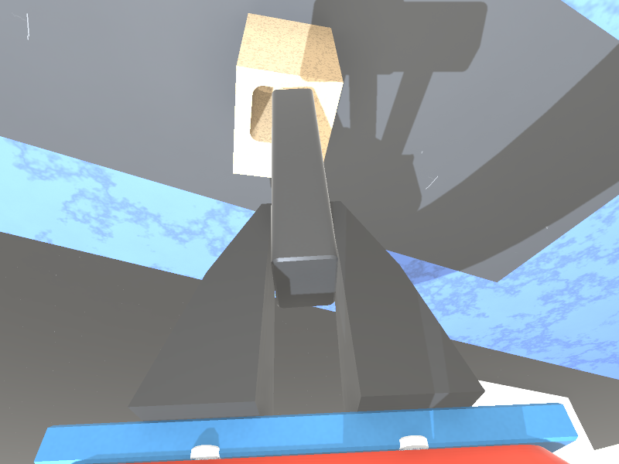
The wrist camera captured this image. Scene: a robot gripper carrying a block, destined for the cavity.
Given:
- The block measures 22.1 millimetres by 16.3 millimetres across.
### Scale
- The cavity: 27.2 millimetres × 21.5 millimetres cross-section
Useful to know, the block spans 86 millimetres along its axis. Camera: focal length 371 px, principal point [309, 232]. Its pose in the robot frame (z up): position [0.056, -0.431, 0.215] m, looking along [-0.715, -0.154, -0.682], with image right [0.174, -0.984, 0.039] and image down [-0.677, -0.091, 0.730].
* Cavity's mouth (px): [275, 117]
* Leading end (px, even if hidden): [293, 113]
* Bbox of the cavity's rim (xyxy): [249, 84, 304, 146]
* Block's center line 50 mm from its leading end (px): [299, 192]
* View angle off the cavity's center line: 30°
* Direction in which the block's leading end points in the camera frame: [-0.07, -0.73, 0.68]
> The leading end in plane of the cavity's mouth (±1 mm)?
No
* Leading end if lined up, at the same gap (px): [275, 127]
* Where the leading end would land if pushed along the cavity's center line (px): [293, 103]
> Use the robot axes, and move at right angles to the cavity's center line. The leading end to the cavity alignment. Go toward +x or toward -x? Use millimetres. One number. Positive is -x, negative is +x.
8
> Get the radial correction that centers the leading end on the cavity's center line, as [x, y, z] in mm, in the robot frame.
[-7.8, 6.8, 0.0]
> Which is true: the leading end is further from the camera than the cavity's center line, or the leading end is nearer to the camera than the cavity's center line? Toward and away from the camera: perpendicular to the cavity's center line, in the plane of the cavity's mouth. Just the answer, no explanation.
Nearer
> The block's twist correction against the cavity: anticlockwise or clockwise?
The twist correction is clockwise.
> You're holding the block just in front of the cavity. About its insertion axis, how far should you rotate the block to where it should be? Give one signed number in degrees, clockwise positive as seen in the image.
+11°
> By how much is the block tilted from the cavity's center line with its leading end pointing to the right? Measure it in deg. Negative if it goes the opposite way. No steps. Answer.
-2
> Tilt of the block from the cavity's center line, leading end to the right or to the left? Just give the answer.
Left
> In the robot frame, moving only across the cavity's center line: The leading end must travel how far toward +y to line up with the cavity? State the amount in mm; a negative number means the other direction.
7
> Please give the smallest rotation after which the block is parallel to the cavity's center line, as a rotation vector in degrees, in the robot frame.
[-2, 0, 0]
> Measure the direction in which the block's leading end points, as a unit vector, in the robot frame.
[0.00, 0.03, -1.00]
